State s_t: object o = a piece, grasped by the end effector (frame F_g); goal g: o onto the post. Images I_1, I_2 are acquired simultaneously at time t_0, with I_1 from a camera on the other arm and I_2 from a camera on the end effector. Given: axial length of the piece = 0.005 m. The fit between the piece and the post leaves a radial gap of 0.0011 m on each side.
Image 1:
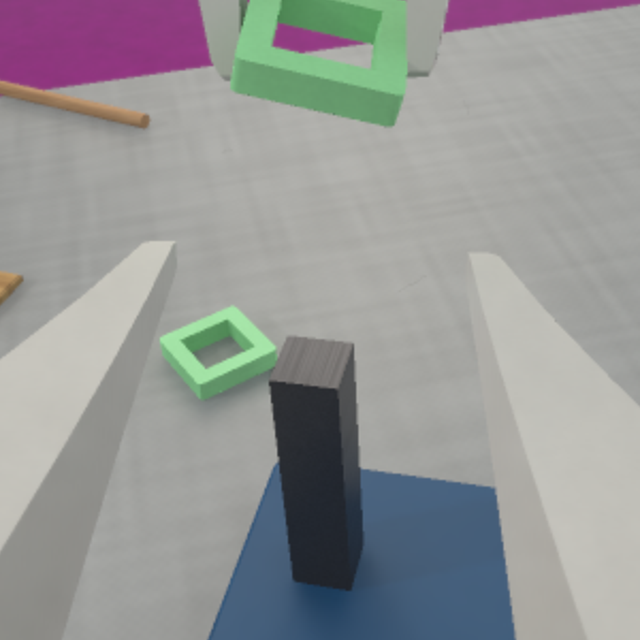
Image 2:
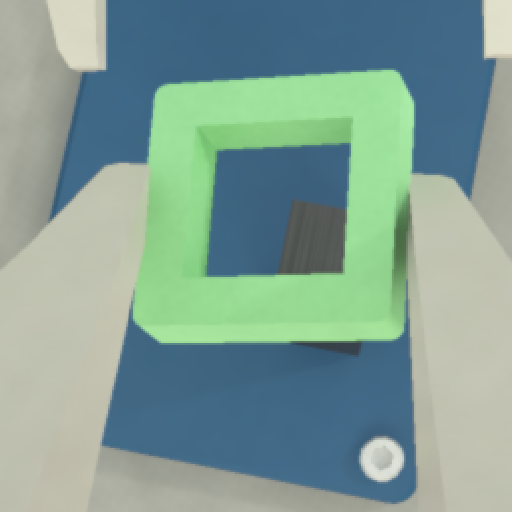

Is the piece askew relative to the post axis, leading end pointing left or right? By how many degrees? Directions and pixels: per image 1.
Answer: Left, 14 degrees
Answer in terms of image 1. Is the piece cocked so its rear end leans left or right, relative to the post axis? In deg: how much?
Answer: Right, 14 degrees
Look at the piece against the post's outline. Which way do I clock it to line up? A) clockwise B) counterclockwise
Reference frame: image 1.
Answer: A
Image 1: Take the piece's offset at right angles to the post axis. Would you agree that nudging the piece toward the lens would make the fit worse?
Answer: No
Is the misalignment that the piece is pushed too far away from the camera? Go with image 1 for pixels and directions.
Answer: Yes
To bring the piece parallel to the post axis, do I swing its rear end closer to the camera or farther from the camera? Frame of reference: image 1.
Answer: Farther
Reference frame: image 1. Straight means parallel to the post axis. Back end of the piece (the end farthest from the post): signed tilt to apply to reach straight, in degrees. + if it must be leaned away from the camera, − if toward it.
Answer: 12°
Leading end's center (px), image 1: (320, 62)
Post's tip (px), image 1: (311, 361)
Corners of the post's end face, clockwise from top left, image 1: (287, 335), (353, 343), (337, 389), (268, 380)
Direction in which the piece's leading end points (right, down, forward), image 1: [-0.20, 0.63, 0.75]
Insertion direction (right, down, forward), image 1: [0.05, 0.78, 0.63]
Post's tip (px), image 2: (330, 254)
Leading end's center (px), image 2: (285, 220)
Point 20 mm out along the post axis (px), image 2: (331, 219)
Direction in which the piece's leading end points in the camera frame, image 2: [0.28, 0.32, 0.91]
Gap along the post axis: 44.7 mm
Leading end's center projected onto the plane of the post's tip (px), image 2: (295, 299)
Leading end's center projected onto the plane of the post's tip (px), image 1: (338, 340)
